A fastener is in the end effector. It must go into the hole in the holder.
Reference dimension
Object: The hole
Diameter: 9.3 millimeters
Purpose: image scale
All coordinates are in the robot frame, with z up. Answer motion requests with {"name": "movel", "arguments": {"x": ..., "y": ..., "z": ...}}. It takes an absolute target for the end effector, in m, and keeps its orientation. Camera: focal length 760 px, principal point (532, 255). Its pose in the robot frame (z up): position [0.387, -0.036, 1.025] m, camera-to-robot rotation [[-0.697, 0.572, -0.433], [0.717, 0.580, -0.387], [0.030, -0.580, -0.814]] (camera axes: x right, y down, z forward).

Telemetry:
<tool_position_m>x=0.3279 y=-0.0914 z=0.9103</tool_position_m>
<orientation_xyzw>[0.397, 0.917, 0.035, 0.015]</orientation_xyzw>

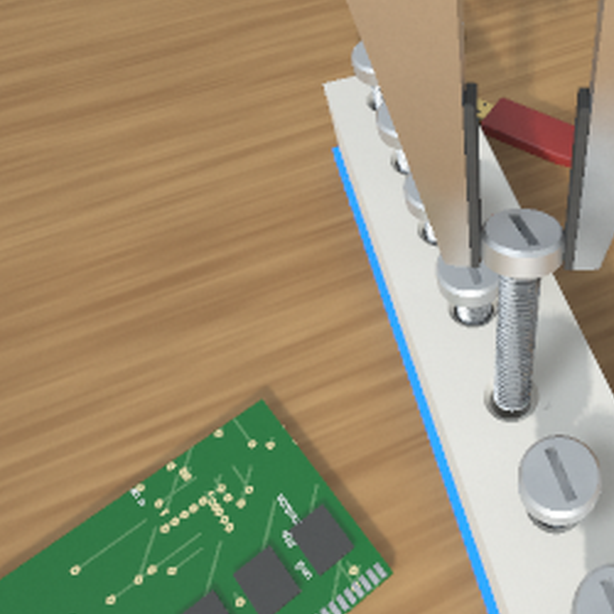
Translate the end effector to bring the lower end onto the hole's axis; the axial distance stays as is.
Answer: {"name": "movel", "arguments": {"x": 0.3270, "y": -0.0924, "z": 0.9103}}
